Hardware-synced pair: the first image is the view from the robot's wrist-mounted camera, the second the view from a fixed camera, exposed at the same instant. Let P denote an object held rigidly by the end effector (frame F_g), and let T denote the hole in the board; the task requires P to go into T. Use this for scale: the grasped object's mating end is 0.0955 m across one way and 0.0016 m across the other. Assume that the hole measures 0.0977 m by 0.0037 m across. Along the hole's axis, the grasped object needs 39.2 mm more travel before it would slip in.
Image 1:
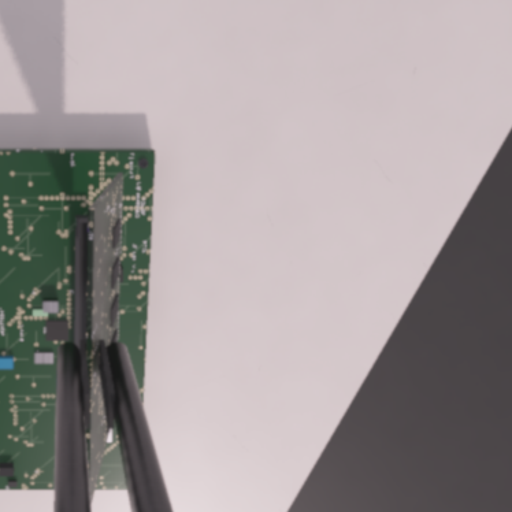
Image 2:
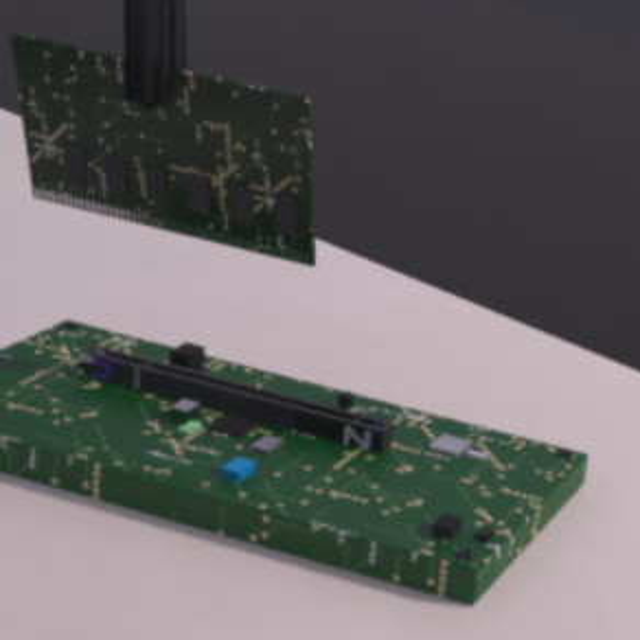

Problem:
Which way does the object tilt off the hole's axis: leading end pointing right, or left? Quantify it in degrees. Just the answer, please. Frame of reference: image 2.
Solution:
7° right
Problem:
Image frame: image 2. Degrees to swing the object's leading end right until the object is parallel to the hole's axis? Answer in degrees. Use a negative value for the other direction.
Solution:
-7
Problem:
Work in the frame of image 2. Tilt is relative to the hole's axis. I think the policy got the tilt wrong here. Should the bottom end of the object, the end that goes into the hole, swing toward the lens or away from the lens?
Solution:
toward
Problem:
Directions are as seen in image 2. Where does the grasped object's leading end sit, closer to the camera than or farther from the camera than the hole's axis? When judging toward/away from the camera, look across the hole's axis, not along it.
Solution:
Farther
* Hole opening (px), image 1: x=82, y=322
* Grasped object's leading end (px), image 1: x=117, y=296
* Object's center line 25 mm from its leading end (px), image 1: x=106, y=326
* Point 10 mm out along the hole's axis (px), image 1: x=83, y=332
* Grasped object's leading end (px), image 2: x=172, y=231
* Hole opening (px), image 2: x=234, y=386
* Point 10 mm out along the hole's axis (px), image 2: x=236, y=355
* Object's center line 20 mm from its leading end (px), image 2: x=166, y=172
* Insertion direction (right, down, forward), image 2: [-0.15, 0.94, 0.30]
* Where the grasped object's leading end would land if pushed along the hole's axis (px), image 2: x=165, y=351
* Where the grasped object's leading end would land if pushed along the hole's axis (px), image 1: x=108, y=261
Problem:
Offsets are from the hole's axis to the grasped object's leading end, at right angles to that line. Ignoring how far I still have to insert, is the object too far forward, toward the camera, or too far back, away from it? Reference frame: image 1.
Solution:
It's too far forward.
